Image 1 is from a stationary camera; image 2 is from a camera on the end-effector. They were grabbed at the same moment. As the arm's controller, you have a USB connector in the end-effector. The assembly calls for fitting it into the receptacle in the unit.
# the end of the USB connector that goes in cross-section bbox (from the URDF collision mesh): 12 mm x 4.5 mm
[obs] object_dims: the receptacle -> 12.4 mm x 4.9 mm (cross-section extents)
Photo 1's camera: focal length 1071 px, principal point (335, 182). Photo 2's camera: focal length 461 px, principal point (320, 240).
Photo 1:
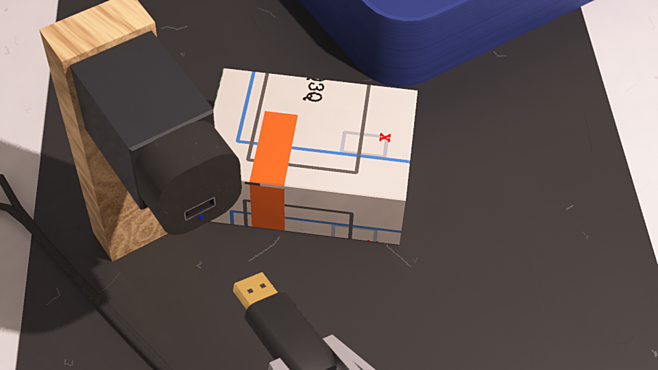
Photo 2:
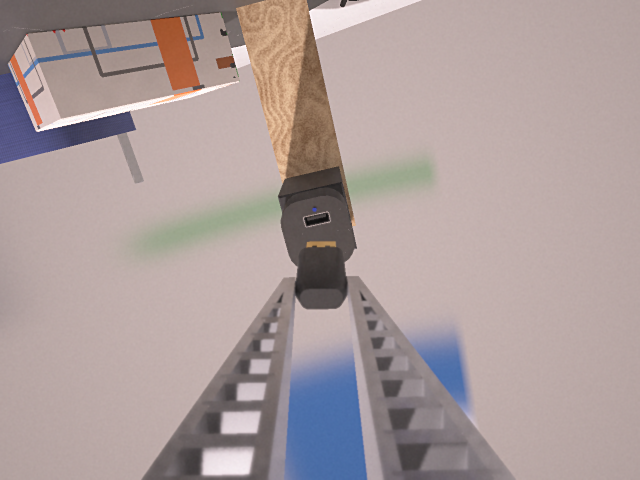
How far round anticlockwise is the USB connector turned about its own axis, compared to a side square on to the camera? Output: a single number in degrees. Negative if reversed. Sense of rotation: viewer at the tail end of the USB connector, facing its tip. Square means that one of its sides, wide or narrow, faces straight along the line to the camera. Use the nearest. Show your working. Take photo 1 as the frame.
Across its tip, its midline runs from (233, 287) to (261, 275)
Square to the camera, that would run from (233, 291) to (260, 271)
So it's rolled about 29° clockwise
So: -29
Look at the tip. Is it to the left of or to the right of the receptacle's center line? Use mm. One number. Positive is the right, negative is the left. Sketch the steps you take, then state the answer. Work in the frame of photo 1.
Tip at (247, 281), receptacle at (200, 208)
Gap along the axis ≈ 37.8 mm
Pushed straight in, it lands at (195, 209)
Its miss has a component of 4.0 px to the left
Scale that way ≈ 2.67 px/mm
Offset = 4.0 / 2.67 = 1.5 mm
So: -1.5
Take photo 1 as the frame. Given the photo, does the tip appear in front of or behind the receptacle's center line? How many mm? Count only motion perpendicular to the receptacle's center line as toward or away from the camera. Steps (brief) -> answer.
Photo 1: tip at (247, 281), receptacle at (200, 208)
Photo 2: tip at (321, 246), receptacle at (316, 219)
Let g be the gap along the axis, d the offset away from photo 1's camera, and s the offset to the right in photo 1
s ≈ -1.5 mm
In photo 1 it looks 31.1 mm out along the axis: 0.85 g + 0.53 d = 31.1
In photo 2 it looks 11.2 mm out along the axis: 0.28 g - 0.82 d + 0.5 s = 11.2
Solving: g = 37.7 mm, d = -1.7 mm
So: in front, 1.7 mm
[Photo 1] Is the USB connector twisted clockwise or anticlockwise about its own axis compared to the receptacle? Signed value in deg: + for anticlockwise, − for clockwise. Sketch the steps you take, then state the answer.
Across its tip, its midline runs from (233, 287) to (261, 275)
Matched to the receptacle, that would run from (233, 289) to (261, 273)
So it's rolled about 12° clockwise
So: -12
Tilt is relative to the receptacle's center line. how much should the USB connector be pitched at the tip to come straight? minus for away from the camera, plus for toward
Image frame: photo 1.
+2°
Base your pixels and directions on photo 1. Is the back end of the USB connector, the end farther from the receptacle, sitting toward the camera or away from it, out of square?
Toward the camera
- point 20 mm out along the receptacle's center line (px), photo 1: (227, 245)
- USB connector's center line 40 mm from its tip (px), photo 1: (308, 363)
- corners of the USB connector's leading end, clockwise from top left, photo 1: (233, 283), (262, 271), (260, 279), (232, 291)
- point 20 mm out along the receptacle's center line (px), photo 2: (316, 231)
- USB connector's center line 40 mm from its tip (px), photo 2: (321, 289)
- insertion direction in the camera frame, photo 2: [0.00, -0.32, 0.95]
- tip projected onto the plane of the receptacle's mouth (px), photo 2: (321, 220)
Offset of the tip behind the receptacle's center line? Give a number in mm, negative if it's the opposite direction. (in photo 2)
+0.7
